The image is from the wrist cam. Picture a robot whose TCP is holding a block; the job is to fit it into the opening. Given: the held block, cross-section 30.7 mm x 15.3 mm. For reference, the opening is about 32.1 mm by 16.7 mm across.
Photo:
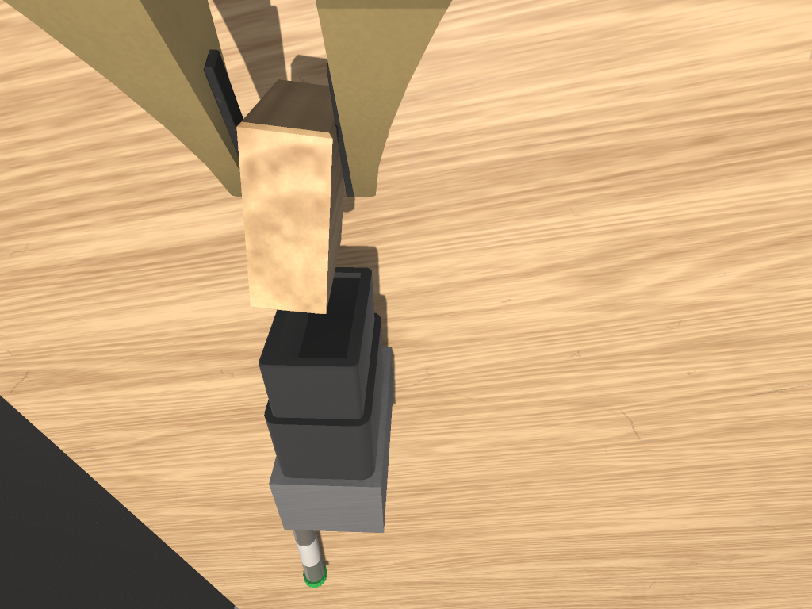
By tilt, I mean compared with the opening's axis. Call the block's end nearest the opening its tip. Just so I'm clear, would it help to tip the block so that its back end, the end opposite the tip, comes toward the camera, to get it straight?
Yes
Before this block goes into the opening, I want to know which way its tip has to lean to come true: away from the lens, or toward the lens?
Away from the lens
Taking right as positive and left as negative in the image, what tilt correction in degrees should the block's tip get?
8°
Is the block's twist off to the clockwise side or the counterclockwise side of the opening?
counterclockwise
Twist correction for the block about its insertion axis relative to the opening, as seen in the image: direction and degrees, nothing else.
clockwise 2°
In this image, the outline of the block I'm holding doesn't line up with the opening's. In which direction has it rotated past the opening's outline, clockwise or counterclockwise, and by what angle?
Counterclockwise, 2°.
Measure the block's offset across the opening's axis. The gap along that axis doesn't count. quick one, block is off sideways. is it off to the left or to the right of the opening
to the left
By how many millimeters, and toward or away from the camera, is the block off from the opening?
0.7 mm toward the camera.
